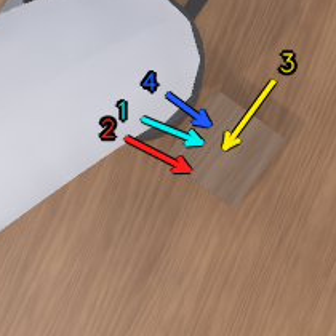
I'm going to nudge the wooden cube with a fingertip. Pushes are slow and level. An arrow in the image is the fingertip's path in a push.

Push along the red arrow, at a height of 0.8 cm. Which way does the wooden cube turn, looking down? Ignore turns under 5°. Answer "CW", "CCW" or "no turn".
CCW
